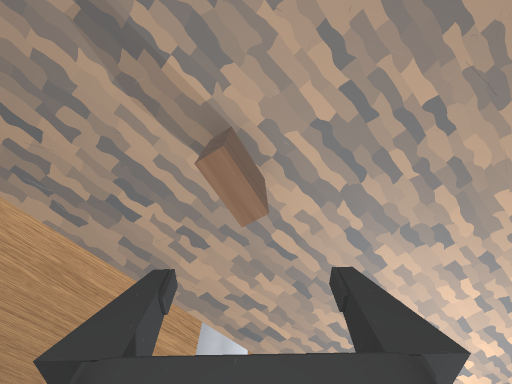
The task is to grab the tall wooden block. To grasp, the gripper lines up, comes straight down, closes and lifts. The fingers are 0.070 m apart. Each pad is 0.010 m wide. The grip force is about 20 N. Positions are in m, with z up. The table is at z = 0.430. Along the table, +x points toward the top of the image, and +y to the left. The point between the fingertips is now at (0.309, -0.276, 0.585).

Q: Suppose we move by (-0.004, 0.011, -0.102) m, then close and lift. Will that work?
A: Yes.

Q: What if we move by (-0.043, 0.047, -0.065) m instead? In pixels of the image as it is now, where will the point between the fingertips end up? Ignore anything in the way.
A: (191, 256)

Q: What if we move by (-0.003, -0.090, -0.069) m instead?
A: (377, 207)

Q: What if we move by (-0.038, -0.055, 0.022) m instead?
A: (378, 375)

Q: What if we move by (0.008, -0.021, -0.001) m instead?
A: (300, 260)
